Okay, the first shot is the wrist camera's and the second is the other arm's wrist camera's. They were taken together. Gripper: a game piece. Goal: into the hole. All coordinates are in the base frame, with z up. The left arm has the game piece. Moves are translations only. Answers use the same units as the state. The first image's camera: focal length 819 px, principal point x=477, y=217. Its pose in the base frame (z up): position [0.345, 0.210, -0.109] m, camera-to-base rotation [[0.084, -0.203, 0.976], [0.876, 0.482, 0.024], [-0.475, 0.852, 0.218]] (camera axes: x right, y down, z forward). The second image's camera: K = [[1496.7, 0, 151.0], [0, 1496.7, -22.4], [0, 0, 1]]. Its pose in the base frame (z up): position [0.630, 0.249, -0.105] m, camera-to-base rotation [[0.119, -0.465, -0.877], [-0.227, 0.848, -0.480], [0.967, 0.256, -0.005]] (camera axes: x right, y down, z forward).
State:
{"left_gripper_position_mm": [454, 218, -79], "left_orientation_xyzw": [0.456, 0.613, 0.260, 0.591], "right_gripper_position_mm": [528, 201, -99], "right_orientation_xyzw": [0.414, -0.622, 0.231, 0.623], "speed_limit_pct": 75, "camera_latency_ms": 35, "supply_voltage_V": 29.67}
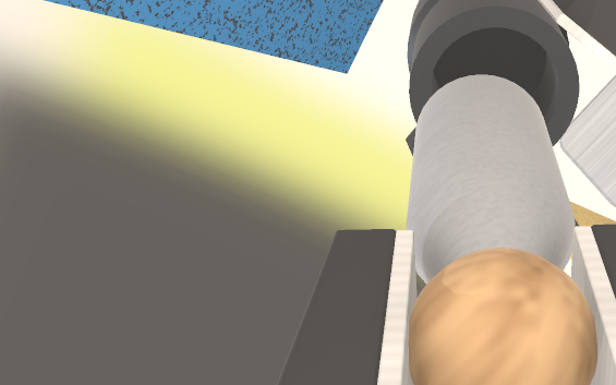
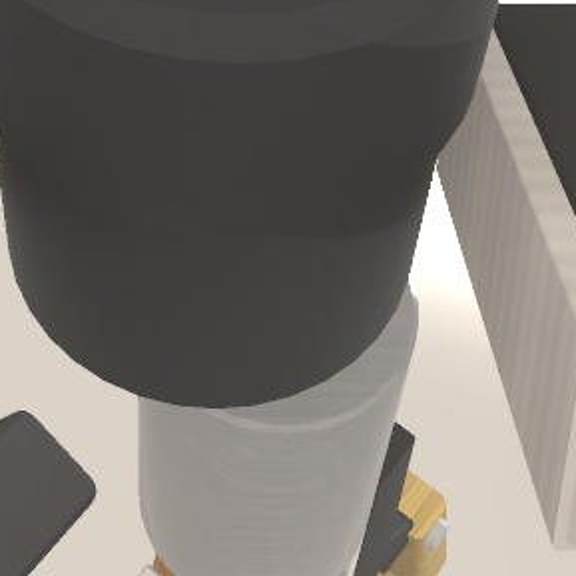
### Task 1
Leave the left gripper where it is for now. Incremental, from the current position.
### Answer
[0, 0, 0]

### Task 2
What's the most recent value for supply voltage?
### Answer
29.67 V

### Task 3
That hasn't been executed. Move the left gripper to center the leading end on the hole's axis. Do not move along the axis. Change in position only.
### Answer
[-1, 0, -6]
